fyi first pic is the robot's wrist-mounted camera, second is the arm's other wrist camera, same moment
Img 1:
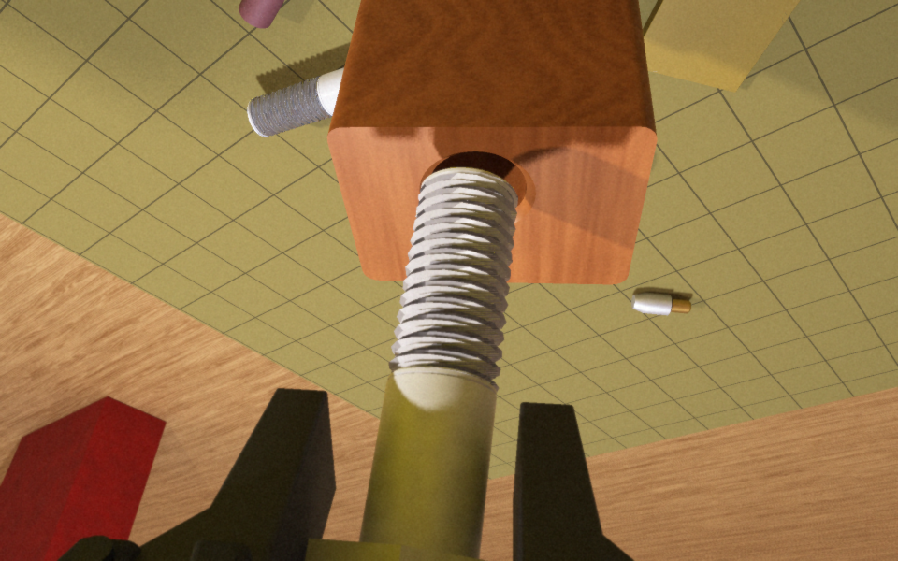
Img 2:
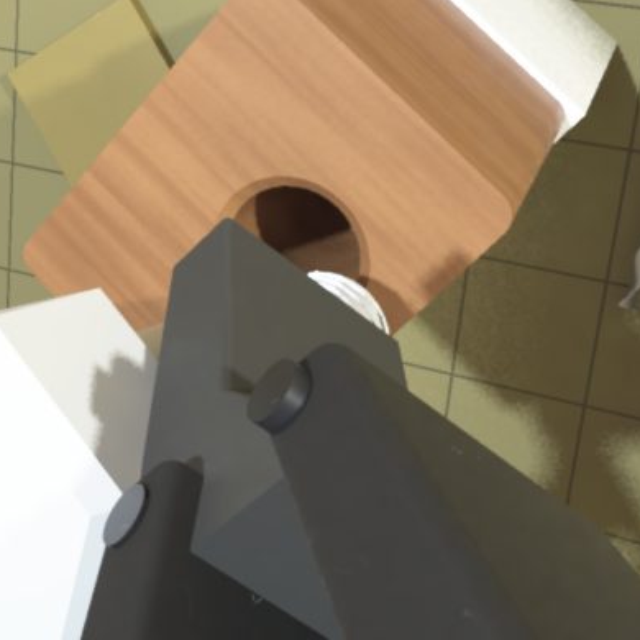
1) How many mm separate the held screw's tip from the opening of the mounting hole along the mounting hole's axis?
11.2 mm
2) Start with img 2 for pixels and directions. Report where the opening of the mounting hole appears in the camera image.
(288, 257)
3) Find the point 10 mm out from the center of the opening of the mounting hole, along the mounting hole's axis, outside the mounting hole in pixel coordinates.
(267, 277)
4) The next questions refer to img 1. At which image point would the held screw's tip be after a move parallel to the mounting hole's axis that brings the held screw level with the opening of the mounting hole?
(472, 153)
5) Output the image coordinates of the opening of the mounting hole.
(477, 193)
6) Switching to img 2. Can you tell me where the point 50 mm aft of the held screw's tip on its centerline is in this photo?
(154, 423)
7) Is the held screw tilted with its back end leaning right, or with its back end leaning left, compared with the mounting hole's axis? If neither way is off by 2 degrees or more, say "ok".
Left
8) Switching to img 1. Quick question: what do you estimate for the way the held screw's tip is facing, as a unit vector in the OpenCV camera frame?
[0.13, -0.90, 0.42]
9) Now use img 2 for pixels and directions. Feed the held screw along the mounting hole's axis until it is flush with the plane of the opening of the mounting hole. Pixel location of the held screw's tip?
(348, 311)
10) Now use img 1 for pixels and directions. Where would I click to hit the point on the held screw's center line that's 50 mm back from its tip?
(433, 444)
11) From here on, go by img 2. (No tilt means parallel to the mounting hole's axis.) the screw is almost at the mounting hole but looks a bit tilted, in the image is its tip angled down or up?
its tip is angled down.
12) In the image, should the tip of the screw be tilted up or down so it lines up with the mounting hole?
up
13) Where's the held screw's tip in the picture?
(327, 338)
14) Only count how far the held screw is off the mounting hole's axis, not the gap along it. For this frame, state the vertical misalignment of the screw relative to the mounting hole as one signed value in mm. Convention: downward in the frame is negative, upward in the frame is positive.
-7.4 mm
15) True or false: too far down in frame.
True
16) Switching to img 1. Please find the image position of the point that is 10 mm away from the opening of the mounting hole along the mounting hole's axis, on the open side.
(474, 228)
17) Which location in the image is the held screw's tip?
(469, 193)
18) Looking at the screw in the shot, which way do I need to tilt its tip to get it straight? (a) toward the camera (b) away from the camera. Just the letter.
b
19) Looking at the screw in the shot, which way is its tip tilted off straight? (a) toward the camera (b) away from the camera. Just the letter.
a
